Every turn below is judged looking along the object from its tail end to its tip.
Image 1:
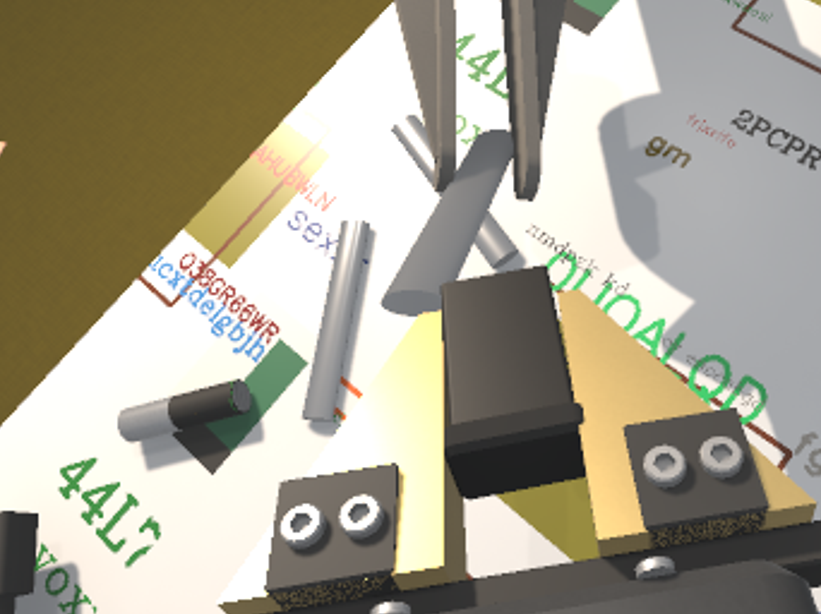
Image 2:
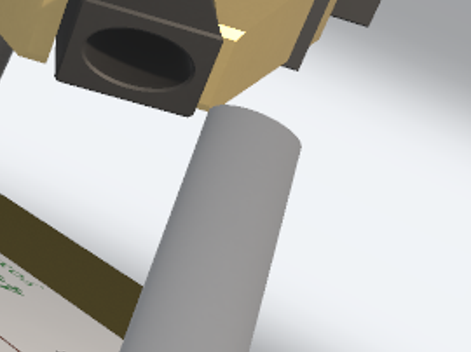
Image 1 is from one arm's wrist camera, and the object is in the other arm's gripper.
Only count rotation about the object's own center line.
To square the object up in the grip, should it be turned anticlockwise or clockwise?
Anticlockwise
